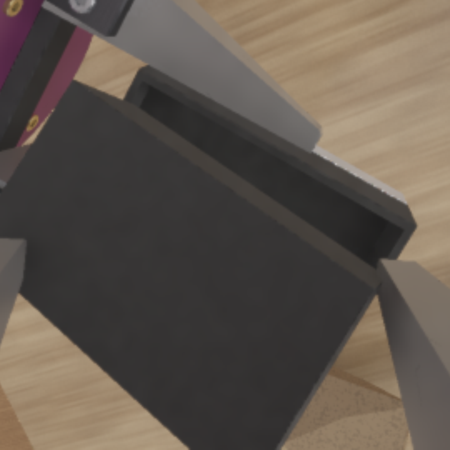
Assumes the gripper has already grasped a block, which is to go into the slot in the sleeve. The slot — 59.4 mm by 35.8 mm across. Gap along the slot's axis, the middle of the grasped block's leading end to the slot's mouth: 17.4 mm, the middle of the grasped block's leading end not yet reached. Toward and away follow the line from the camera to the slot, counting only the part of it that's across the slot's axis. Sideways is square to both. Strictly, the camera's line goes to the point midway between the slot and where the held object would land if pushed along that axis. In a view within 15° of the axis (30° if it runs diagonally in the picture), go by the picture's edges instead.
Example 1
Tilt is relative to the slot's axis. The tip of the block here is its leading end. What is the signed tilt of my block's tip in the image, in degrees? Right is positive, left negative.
16°
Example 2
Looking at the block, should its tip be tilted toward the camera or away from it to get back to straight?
toward
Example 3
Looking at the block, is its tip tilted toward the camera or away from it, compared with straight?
away
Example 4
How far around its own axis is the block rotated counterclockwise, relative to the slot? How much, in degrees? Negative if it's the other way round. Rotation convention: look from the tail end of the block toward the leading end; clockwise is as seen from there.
-1
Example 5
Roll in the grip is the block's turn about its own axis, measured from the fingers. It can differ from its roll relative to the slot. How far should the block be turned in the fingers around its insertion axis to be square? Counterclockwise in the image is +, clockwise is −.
31°
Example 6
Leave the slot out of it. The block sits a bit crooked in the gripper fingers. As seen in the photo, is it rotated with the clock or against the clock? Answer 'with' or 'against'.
with
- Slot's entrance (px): (227, 228)
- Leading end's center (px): (201, 258)
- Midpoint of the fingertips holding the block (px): (200, 261)
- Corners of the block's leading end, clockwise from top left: (133, 104), (387, 277), (283, 446), (45, 243)
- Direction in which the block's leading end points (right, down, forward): [0.33, 0.23, 0.92]
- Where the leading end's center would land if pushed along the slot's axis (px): (214, 227)
